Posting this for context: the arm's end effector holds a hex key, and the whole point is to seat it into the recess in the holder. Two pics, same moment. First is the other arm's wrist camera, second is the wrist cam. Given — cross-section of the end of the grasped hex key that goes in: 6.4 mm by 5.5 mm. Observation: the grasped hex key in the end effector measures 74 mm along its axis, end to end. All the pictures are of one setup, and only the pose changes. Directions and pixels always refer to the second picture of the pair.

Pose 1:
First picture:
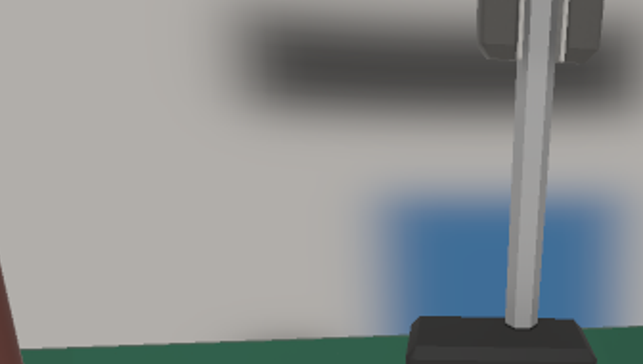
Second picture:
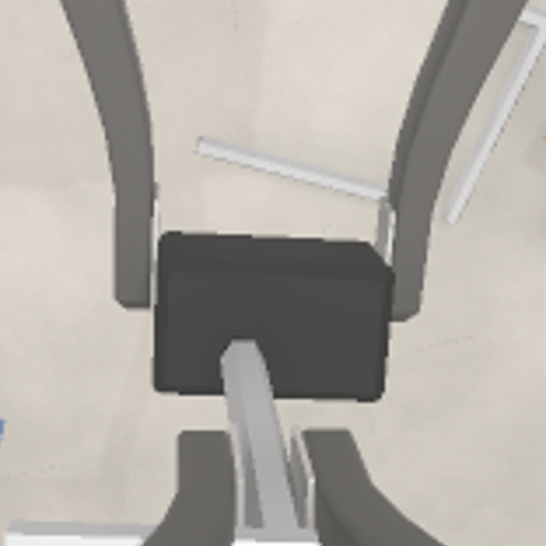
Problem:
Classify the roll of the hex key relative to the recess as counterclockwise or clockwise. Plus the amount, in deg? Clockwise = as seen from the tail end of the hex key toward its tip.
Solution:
0°

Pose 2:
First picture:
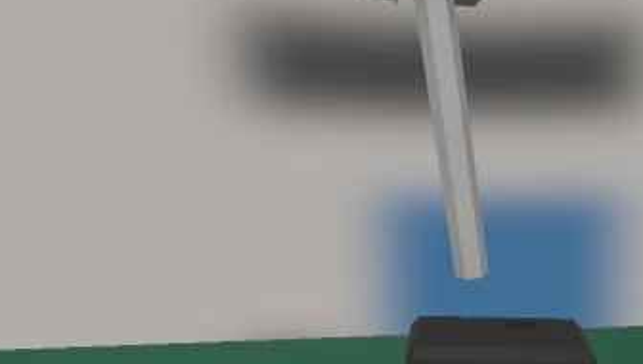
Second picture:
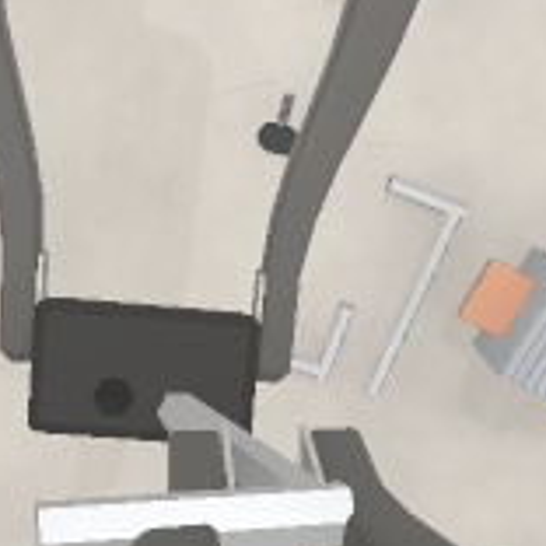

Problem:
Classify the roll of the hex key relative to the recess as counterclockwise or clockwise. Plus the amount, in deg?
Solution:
6° counterclockwise

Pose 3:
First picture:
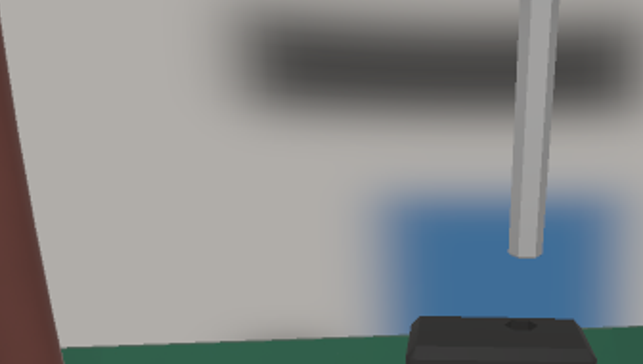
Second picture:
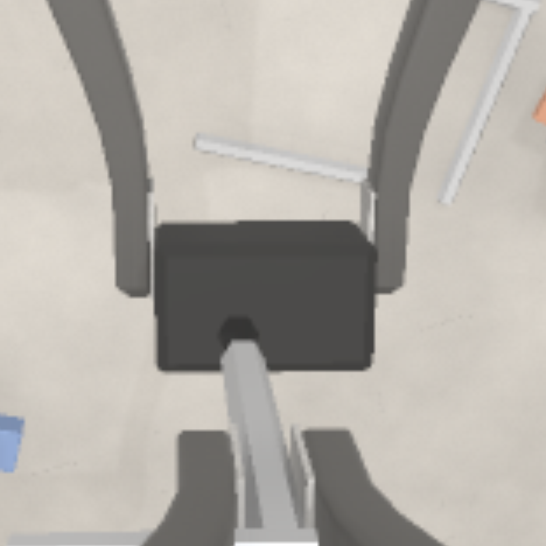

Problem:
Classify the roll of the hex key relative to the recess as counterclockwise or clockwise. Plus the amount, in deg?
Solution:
0°

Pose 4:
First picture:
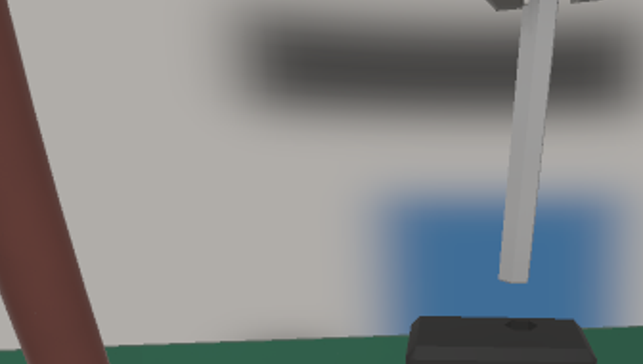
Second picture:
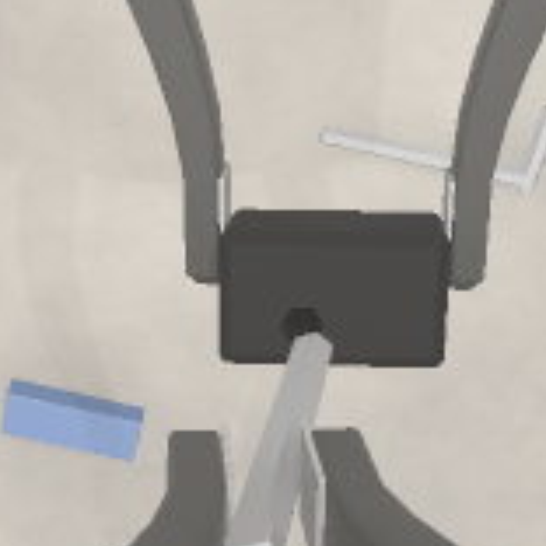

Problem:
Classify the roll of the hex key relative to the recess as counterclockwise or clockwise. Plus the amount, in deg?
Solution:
19° counterclockwise

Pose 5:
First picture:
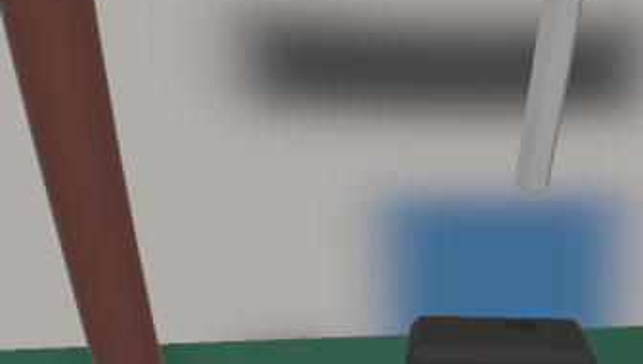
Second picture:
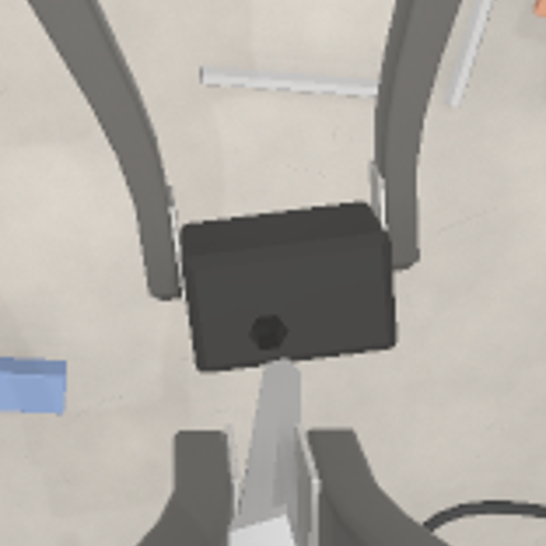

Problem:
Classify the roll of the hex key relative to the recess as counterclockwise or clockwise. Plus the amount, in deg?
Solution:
12° counterclockwise
